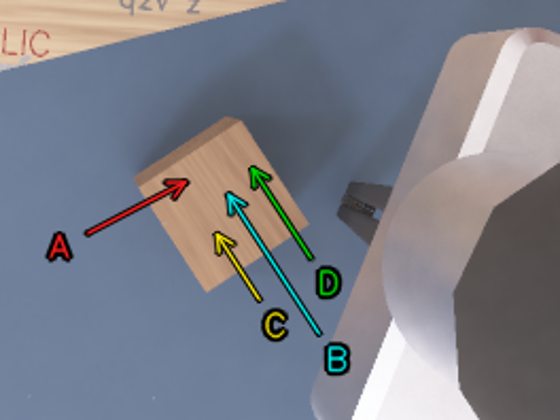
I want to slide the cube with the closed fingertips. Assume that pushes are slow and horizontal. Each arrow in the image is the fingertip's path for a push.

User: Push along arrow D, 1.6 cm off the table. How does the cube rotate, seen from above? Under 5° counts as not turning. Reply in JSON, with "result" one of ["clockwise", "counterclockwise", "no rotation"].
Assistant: {"result": "counterclockwise"}
